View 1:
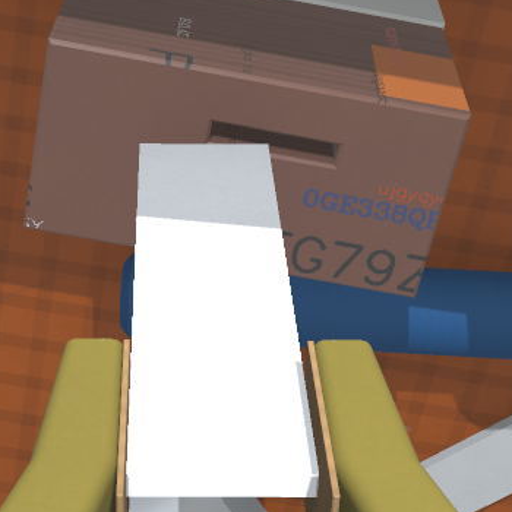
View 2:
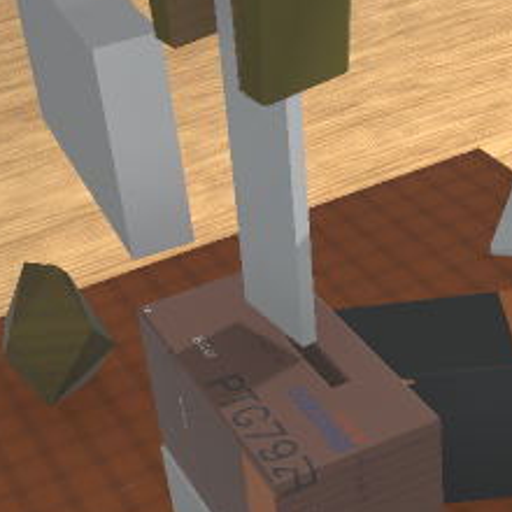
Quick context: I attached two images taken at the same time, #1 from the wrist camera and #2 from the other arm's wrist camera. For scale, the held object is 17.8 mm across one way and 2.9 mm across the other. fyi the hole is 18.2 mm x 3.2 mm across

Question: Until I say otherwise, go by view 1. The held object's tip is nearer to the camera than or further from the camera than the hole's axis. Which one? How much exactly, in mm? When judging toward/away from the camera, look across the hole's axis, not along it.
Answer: further, 0.3 mm

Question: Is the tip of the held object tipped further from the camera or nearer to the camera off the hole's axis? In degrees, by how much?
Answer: nearer, 0.5 deg

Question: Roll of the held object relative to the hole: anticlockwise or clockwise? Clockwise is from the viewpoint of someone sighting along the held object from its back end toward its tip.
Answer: anticlockwise

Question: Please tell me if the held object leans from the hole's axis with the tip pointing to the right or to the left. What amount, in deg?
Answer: left, 4.0 deg

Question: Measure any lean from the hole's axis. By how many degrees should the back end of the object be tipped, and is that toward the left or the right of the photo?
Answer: 4.0°, toward the left.
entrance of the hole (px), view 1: x=273, y=144
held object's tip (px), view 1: x=203, y=152
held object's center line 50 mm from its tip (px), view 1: x=215, y=369
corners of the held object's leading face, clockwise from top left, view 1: x=139, y=142, x=268, y=143, x=267, y=161, x=139, y=161
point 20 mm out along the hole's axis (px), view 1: x=274, y=214
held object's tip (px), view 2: x=280, y=321
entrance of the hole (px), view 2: x=315, y=356
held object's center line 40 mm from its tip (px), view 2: x=263, y=125
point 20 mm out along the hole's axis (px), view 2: x=305, y=260
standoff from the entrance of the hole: 2.8 mm
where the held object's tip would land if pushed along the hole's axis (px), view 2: x=281, y=333
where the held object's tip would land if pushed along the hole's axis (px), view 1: x=204, y=143

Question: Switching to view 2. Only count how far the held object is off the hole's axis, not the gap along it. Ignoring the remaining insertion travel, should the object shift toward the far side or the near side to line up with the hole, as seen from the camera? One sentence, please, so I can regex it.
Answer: It should shift toward the near side.

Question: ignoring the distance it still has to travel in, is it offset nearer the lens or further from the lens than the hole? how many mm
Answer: further from the lens, 8.1 mm

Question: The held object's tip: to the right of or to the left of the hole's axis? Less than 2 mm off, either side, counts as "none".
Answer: left

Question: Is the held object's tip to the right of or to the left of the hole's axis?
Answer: left
